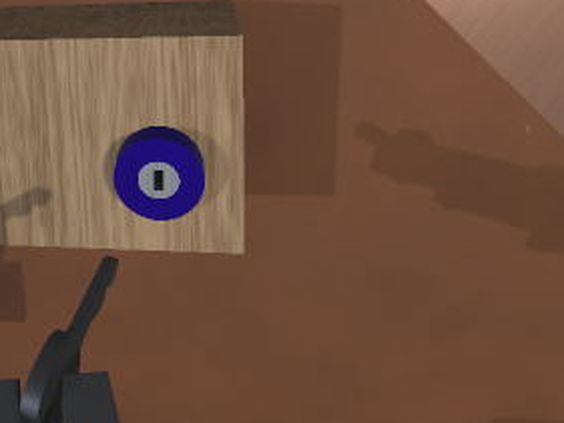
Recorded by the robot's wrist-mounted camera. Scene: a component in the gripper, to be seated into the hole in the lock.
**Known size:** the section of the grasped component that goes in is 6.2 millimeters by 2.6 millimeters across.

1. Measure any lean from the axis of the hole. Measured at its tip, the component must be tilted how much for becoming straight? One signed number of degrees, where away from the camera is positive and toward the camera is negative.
+16°
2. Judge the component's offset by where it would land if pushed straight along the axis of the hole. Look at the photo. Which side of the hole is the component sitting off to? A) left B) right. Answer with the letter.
A
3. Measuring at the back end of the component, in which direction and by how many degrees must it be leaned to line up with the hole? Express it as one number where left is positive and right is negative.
-14°
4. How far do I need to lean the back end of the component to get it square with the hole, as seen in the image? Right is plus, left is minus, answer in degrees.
14°
